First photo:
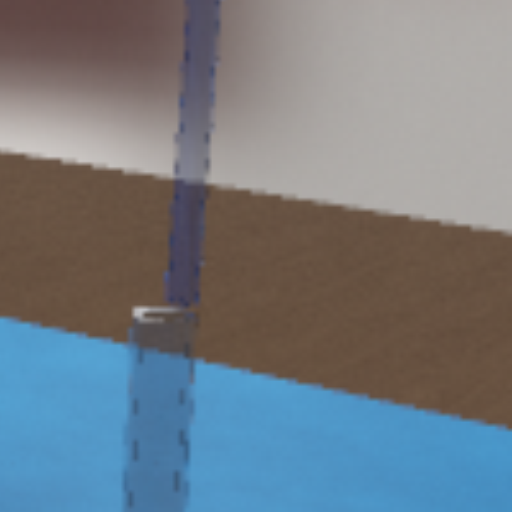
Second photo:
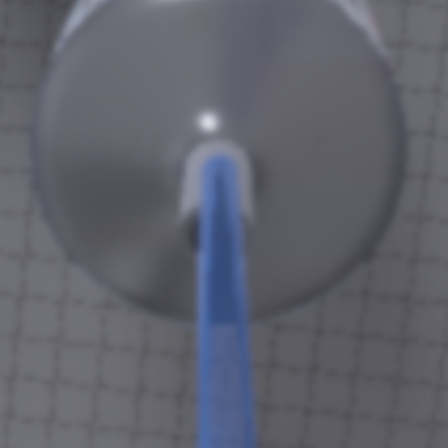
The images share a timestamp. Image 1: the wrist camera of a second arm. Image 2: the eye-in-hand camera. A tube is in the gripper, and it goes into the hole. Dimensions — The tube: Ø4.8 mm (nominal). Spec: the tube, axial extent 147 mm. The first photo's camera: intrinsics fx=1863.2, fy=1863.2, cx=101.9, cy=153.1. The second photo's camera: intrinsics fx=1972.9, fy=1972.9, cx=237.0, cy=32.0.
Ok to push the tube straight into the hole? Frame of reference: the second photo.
No. Move the tube 8.2 mm farther from the camera. Then slide it straight in.
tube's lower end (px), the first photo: (181, 301)
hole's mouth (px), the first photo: (164, 315)
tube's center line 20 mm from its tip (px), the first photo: (191, 167)
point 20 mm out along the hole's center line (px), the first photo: (172, 176)
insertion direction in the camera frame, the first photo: [-0.05, 0.98, 0.17]
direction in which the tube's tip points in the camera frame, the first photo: [-0.07, 0.98, 0.17]
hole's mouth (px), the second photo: (215, 235)
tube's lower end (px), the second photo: (219, 172)
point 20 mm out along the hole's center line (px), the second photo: (213, 285)
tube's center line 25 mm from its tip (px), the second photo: (221, 230)
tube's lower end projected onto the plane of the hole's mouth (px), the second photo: (219, 172)
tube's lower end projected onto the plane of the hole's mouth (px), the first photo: (181, 302)
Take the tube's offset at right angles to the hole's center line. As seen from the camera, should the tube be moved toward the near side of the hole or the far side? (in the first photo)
near
